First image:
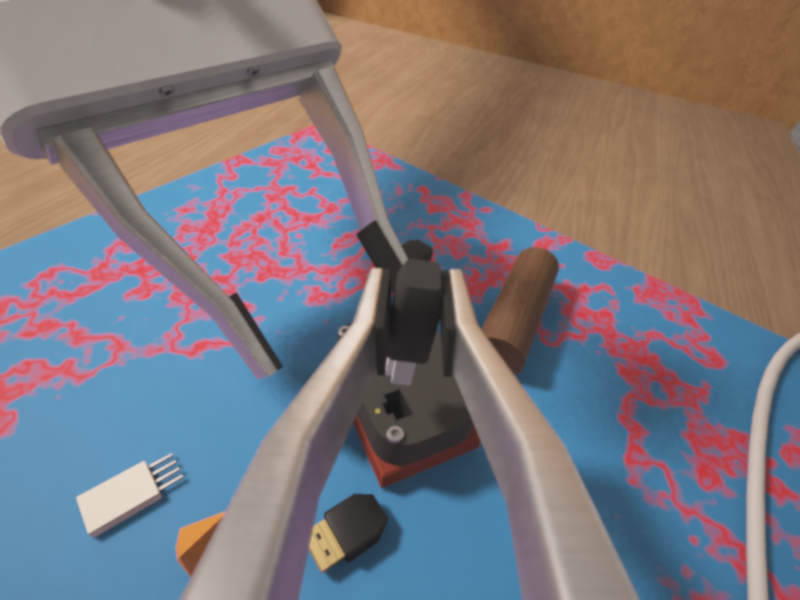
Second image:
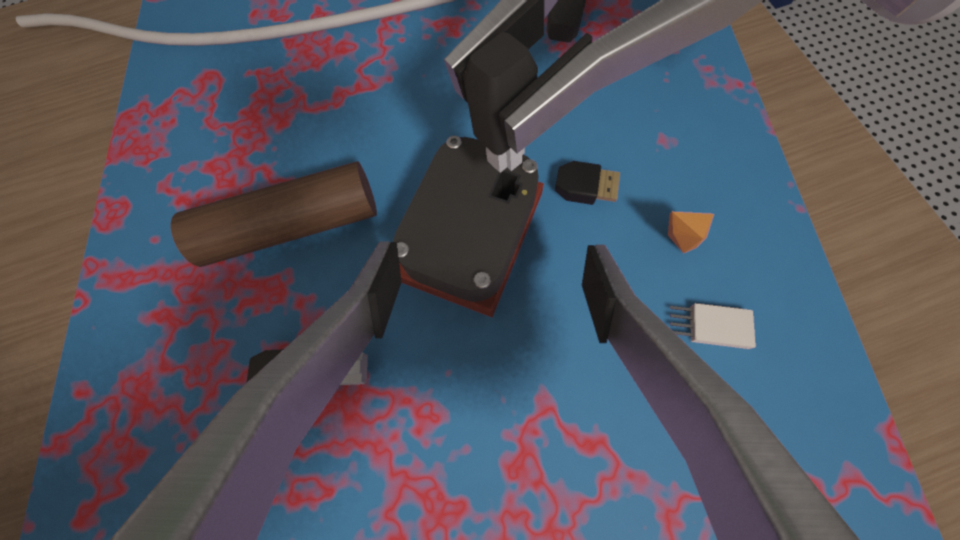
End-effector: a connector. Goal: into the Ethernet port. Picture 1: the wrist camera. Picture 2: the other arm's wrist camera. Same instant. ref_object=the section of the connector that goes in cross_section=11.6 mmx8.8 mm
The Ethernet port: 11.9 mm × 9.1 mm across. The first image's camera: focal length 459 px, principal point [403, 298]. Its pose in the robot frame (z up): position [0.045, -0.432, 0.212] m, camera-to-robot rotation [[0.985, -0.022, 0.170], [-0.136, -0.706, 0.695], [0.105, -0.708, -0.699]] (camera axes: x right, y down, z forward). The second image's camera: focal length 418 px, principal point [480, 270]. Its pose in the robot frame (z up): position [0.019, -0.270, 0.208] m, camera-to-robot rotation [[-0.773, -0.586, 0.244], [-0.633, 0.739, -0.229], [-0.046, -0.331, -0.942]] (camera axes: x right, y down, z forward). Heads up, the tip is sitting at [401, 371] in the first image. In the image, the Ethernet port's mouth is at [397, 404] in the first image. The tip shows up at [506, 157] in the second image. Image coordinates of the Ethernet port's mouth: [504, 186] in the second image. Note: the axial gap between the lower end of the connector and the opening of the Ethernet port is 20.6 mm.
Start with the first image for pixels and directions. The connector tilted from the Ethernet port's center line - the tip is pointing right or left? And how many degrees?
left, 2 degrees
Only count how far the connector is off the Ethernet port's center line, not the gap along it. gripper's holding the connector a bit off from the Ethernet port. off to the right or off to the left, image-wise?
to the left
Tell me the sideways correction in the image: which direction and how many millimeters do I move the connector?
Right, 0.8 mm
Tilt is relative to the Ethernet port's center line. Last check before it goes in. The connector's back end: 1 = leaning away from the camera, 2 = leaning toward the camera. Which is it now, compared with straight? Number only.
1
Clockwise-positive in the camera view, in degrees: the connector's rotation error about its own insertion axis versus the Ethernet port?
28°
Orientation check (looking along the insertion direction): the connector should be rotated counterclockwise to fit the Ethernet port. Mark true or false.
True
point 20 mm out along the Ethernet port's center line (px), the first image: [403, 373]
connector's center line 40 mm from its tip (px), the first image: [420, 286]
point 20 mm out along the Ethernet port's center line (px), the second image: [505, 156]
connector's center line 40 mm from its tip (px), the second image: [500, 68]
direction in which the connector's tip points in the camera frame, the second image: [0.10, 0.33, 0.94]
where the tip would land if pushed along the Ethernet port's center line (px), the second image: [505, 187]
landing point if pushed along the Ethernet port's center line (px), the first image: [396, 403]
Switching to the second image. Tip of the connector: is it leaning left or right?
Right.
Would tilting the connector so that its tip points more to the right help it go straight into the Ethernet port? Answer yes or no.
no
